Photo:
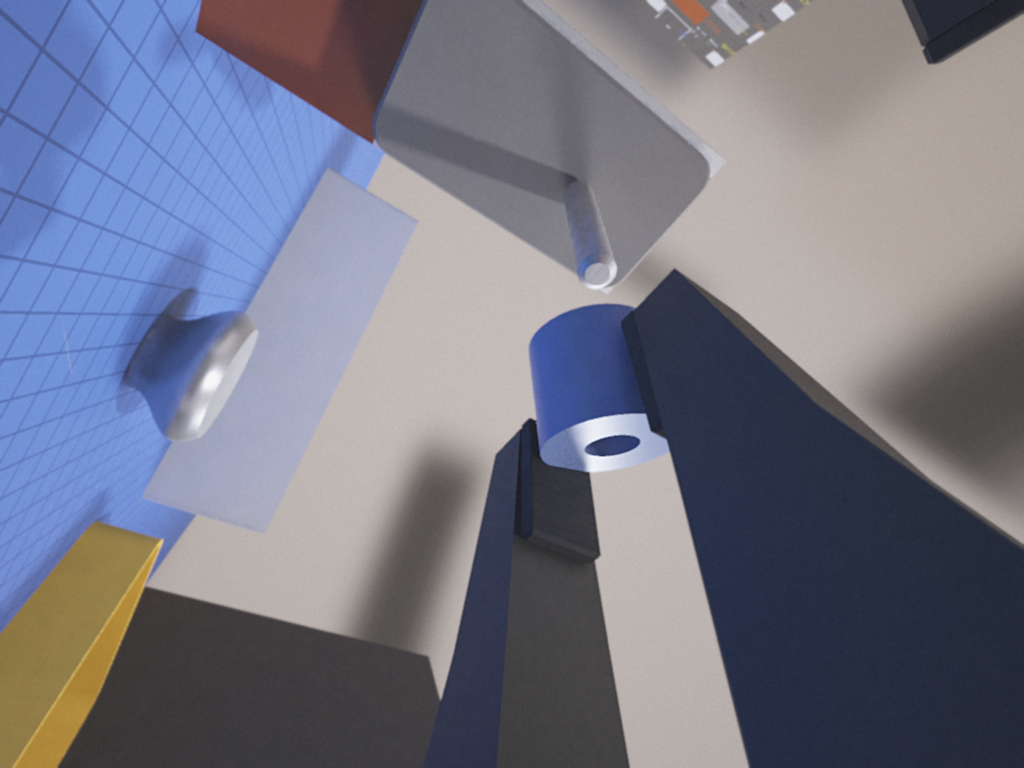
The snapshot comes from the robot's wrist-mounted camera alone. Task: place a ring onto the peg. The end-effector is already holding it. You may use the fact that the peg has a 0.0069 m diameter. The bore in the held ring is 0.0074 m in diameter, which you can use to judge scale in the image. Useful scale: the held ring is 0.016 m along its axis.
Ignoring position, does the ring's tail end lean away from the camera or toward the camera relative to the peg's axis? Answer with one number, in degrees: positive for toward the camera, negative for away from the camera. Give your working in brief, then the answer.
If it were straight, the ring would be seen about 37° from end-on
It's seen about 57° from end-on
Its tail end leans 57 - 37 = 20° away from the camera, so its leading end points toward the camera
Final answer: -20
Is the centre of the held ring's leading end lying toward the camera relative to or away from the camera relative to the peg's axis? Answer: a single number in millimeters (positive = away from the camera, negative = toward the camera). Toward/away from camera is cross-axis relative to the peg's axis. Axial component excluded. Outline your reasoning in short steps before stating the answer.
Leading end at [591, 342], peg at [597, 274]
Gap along the axis ≈ 19.0 mm
Pushed straight on, it lands at [580, 279]
Its miss has a component of 0.7 px away from the camera
Scale that way ≈ 5.03 px/mm
Offset = 0.7 / 5.03 = 0.1 mm
Final answer: 0.1
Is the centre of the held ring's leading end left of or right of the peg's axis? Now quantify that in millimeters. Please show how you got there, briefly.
Leading end at [591, 342], peg at [597, 274]
Gap along the axis ≈ 19.0 mm
Pushed straight on, it lands at [580, 279]
Its miss has a component of 18.1 px left
Scale that way ≈ 5.78 px/mm
Offset = 18.1 / 5.78 = 3.1 mm
Final answer: 3.1 mm left
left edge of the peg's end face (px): [585, 277]
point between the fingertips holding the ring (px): [601, 388]
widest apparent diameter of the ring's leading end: 130 px
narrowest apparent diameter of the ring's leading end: 70 px
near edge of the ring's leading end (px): [582, 304]
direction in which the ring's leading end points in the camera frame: [-0.09, -0.86, 0.50]
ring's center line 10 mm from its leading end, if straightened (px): [600, 387]
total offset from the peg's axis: 3.1 mm
